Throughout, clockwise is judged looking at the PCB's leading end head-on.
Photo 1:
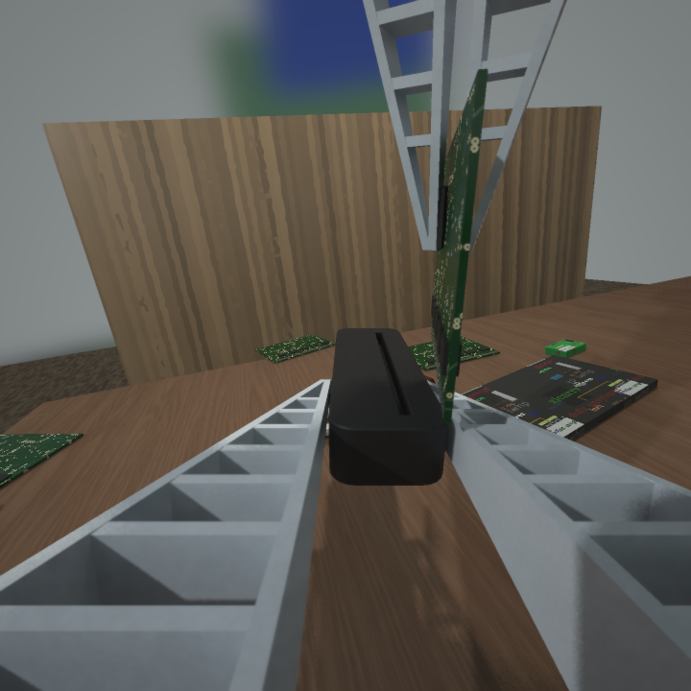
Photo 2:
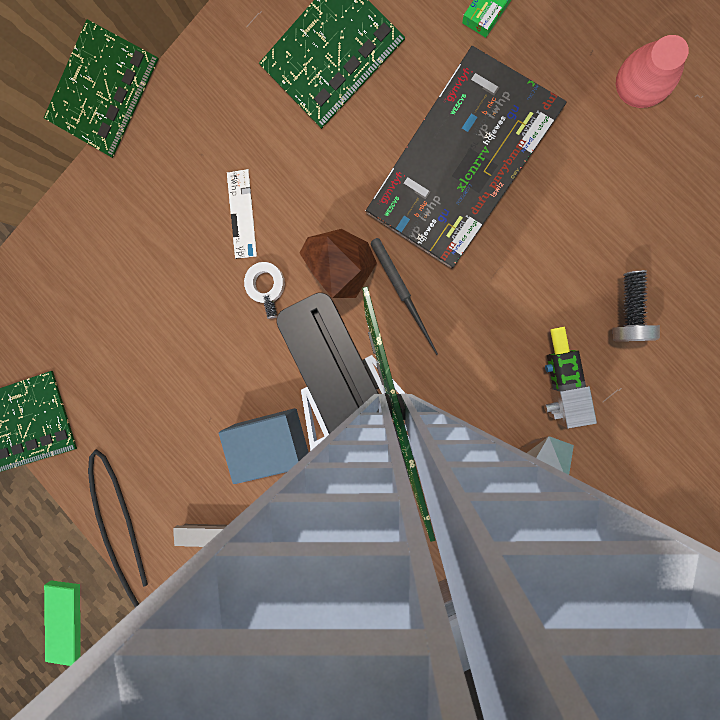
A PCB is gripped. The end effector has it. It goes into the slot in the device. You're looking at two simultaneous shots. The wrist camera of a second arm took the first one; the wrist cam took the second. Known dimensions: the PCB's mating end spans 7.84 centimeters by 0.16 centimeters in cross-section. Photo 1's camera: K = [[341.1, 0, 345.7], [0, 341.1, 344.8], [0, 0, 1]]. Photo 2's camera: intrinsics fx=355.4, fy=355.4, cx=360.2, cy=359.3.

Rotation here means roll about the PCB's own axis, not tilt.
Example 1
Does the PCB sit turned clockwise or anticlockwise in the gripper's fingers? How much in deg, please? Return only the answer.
Clockwise, 14°
